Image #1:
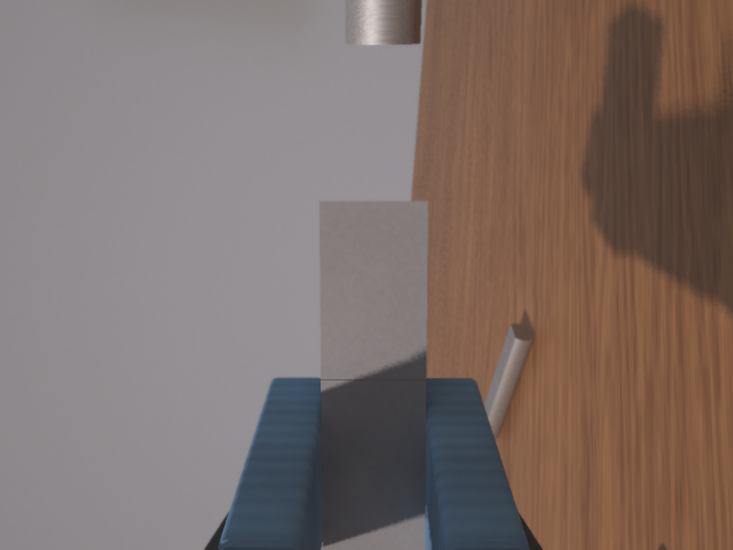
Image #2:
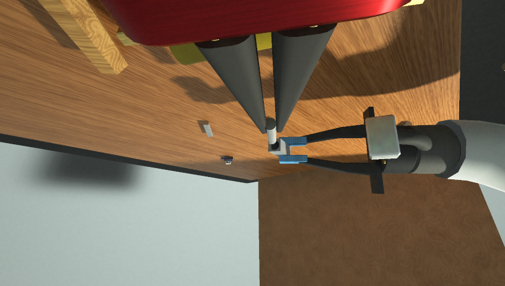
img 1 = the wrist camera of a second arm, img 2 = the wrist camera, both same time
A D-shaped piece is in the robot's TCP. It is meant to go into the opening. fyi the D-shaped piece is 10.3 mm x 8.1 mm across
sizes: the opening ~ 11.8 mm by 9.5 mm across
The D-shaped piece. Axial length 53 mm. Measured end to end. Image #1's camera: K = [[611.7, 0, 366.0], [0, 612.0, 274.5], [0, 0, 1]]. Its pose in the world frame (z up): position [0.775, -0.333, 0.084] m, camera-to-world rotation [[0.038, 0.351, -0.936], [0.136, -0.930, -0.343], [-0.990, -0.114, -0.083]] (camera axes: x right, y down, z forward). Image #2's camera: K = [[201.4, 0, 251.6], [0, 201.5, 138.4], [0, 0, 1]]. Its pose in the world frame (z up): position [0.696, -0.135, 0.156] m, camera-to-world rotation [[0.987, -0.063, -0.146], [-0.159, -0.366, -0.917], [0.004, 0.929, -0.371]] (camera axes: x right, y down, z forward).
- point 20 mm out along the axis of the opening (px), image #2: [268, 141]
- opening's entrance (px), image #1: [373, 202]
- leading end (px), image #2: [271, 139]
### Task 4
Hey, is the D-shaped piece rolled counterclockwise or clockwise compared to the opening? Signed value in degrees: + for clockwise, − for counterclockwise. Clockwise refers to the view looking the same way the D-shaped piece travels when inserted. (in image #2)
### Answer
-3.7
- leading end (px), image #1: [383, 43]
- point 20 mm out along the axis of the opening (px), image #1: [373, 62]
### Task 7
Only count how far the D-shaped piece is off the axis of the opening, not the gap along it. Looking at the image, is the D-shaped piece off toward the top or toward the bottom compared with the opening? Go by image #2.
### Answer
It's off toward the top of the image.
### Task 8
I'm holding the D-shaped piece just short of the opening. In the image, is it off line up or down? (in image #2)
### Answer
up
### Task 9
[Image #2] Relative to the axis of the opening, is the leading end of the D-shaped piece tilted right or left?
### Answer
left
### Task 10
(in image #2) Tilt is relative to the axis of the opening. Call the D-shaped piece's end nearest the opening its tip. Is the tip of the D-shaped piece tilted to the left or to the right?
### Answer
The tip is tilted to the left.
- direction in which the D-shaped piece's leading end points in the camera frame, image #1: [0.00, 0.92, 0.39]
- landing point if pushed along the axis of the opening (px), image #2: [277, 143]
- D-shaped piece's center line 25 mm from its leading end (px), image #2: [270, 133]
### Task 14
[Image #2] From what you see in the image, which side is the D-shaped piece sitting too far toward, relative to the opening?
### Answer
The right
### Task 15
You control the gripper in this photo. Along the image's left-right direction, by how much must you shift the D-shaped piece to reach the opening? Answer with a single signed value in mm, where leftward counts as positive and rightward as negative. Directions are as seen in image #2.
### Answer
+4 mm
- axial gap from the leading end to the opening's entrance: 22 mm
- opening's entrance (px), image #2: [274, 144]
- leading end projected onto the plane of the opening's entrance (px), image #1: [382, 201]
